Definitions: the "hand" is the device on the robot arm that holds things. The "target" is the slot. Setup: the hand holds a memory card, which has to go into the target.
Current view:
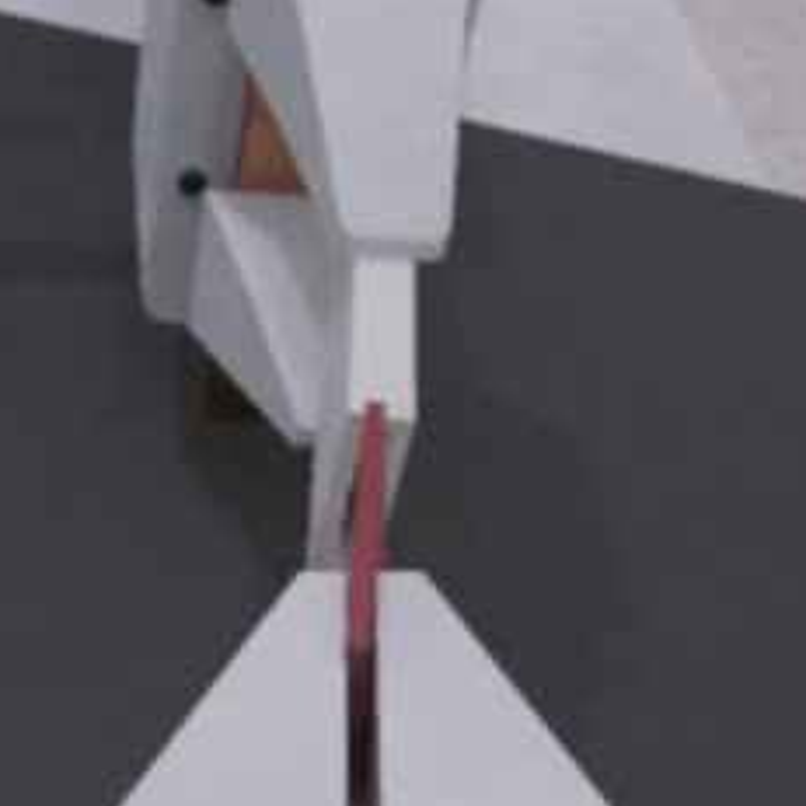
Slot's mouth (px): (357, 508)
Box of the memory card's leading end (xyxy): [365, 398, 386, 563]
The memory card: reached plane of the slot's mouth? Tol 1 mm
No
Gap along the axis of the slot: 9 mm
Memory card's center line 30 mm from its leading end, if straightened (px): (370, 717)
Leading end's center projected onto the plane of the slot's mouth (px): (377, 425)
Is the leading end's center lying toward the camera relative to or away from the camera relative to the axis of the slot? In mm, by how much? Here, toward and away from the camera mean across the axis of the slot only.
Toward, 13 mm
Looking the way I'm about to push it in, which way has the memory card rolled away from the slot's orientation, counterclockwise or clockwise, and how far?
Counterclockwise, 11°.
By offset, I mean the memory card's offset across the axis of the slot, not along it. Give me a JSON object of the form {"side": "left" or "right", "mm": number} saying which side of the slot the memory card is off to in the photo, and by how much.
{"side": "right", "mm": 2}
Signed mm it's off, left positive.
-2 mm
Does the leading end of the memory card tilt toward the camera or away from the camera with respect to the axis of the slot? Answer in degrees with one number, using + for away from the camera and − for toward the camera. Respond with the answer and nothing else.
0
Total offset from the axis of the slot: 13 mm
